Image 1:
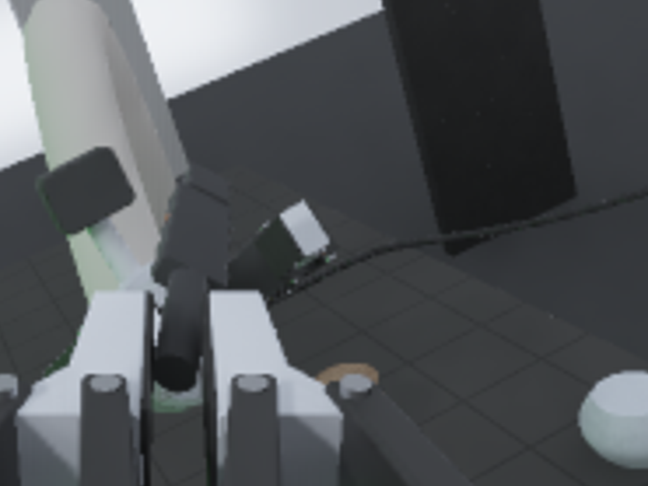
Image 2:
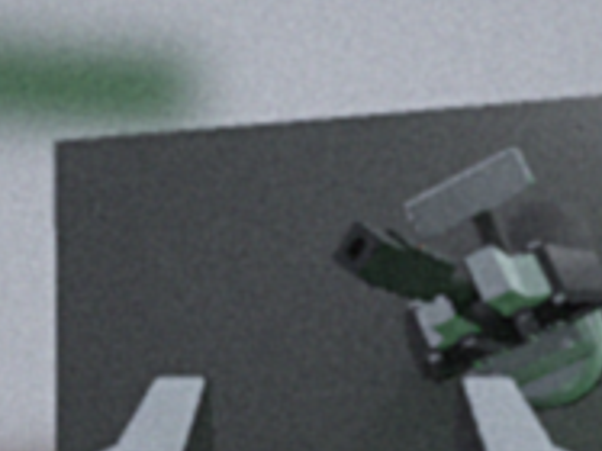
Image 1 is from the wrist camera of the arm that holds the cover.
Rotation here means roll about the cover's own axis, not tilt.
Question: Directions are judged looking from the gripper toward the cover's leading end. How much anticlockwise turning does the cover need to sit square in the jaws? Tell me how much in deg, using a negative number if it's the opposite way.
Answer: 28

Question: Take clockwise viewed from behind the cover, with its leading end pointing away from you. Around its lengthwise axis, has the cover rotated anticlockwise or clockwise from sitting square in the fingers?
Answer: clockwise

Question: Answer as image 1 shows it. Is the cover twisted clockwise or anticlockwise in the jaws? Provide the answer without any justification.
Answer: clockwise

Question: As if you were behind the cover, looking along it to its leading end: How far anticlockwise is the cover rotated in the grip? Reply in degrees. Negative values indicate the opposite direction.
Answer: -28
